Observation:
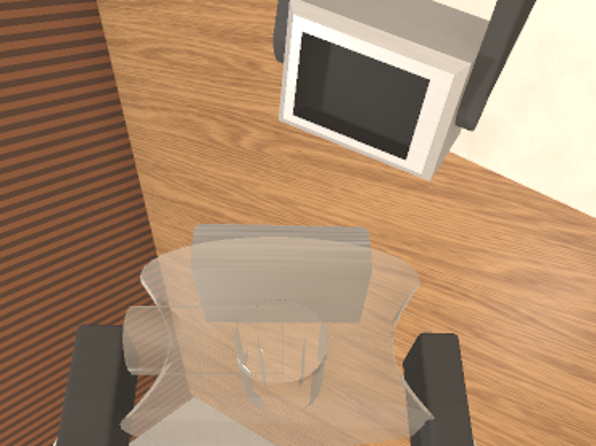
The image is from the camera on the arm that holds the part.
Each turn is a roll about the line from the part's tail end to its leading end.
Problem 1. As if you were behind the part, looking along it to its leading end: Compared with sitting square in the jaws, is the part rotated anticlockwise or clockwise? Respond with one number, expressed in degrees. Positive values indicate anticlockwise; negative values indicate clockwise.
3
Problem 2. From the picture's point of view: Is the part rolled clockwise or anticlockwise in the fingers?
anticlockwise
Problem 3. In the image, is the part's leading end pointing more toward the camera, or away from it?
away
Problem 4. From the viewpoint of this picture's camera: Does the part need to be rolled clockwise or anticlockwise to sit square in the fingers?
clockwise
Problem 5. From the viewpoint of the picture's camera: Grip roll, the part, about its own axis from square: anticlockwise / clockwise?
anticlockwise
